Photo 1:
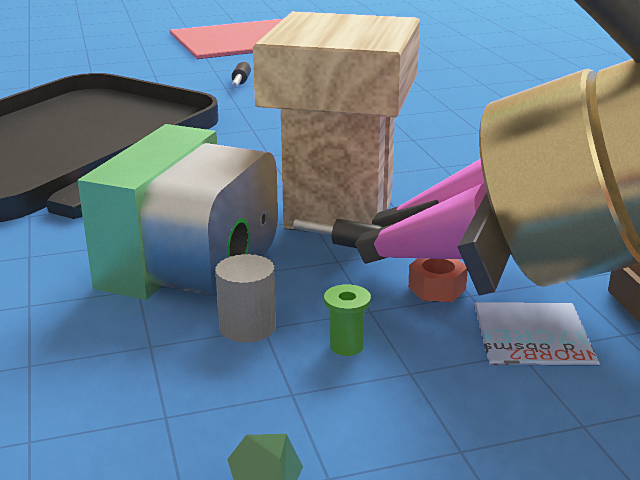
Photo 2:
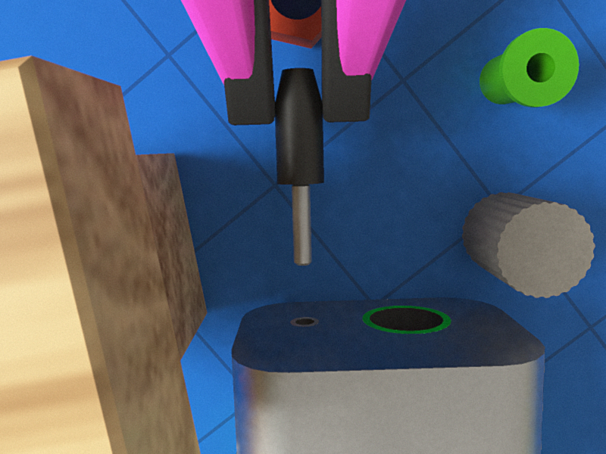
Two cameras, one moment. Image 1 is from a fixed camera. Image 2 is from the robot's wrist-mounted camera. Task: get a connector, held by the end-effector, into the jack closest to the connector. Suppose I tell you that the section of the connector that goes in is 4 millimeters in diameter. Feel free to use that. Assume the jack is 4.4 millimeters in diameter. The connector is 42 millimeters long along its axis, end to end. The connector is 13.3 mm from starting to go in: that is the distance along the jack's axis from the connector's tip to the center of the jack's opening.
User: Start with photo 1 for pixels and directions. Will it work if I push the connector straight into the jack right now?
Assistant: Yes. It's lined up and straight, so slide it straight in.

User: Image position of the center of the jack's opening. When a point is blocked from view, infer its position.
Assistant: (263, 218)

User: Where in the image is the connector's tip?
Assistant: (293, 223)

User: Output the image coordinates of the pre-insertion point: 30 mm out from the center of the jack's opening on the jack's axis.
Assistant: (333, 230)

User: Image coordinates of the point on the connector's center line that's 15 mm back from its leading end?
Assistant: (329, 230)

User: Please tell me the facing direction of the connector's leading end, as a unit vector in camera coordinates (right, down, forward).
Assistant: [-0.93, -0.17, 0.32]

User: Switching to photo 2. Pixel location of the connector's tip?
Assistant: (302, 264)

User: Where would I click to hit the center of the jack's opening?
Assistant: (304, 321)

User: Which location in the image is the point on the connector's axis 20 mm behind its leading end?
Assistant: (300, 173)

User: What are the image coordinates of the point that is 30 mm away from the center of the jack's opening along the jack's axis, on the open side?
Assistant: (300, 189)

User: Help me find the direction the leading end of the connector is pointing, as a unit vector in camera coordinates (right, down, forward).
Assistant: [0.03, 0.99, 0.14]

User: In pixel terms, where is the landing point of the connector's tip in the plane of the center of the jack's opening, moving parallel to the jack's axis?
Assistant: (304, 322)

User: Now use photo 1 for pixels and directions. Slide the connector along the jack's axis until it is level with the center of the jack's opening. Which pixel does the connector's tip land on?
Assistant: (263, 218)

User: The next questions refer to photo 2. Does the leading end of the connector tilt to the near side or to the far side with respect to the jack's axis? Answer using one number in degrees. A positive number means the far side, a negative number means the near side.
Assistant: 0

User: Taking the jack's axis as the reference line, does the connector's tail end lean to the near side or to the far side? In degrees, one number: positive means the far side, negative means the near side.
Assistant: 0
